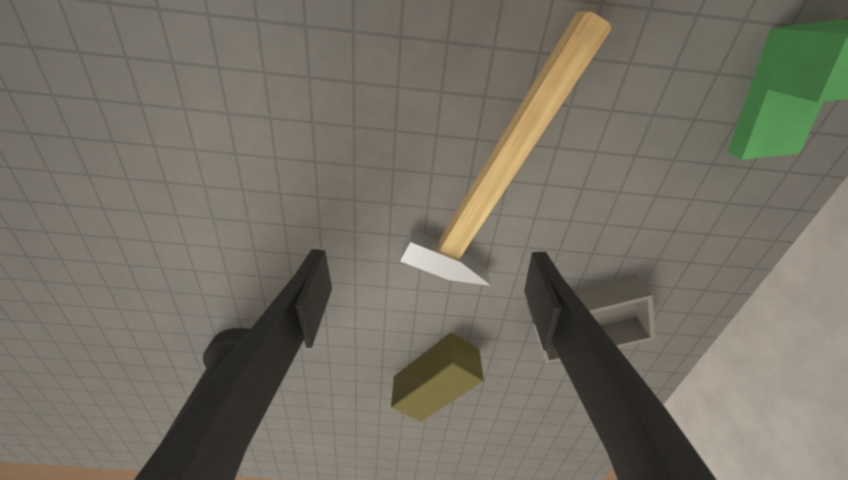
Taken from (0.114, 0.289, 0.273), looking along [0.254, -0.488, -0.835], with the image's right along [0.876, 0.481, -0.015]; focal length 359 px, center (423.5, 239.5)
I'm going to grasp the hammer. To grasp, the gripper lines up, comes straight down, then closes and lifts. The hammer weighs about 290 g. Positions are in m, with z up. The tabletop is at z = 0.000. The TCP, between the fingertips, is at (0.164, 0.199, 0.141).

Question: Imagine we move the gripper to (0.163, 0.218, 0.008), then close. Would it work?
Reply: No
